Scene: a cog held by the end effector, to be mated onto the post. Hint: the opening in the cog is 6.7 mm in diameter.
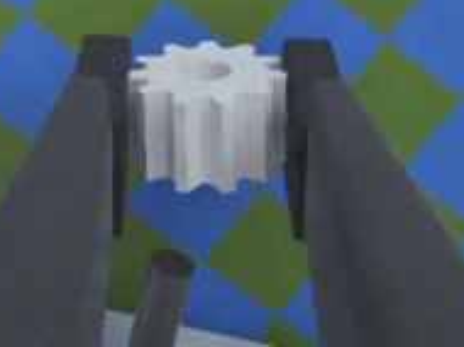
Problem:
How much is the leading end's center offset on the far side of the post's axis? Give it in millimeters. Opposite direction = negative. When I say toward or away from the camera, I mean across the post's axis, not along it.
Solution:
4

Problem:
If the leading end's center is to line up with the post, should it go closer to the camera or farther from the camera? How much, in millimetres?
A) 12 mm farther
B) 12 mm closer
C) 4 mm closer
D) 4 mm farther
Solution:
C

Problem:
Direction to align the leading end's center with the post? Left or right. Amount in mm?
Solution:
Left, 1 mm

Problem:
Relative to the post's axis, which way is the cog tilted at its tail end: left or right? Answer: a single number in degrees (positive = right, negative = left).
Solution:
-15

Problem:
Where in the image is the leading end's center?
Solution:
(208,153)

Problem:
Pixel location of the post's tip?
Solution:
(172,262)

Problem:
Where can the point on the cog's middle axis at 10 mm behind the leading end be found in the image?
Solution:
(206,81)

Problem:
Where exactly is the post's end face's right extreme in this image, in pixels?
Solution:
(194,269)

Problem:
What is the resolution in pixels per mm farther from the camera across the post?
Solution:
4.4

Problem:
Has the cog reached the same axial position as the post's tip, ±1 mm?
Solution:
No

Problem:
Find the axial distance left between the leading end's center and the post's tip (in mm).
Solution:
14 mm

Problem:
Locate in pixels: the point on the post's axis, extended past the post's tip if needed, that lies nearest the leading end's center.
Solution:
(197,164)

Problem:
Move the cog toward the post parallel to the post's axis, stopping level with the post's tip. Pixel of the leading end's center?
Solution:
(183,249)

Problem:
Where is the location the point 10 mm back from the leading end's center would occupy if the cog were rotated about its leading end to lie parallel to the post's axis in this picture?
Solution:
(226,84)
